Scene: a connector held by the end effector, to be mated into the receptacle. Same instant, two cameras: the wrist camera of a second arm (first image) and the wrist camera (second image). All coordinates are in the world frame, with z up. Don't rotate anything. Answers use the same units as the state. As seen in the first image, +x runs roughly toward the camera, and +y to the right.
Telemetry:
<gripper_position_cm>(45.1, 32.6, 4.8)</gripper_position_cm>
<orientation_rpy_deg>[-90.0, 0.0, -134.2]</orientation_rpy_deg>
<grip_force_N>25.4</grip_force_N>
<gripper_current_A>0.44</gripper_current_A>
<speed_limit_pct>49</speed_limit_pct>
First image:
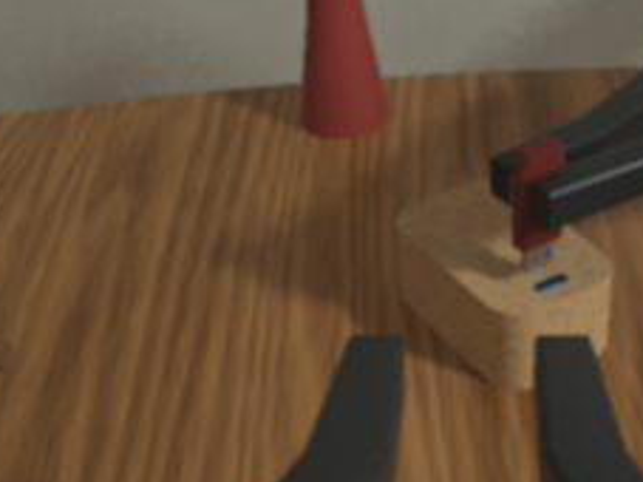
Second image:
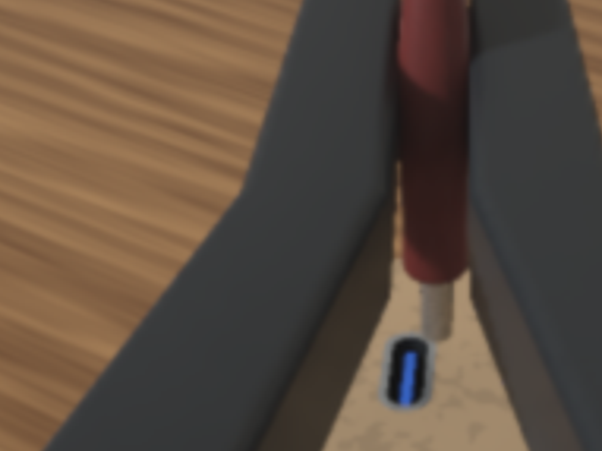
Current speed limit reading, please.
49%
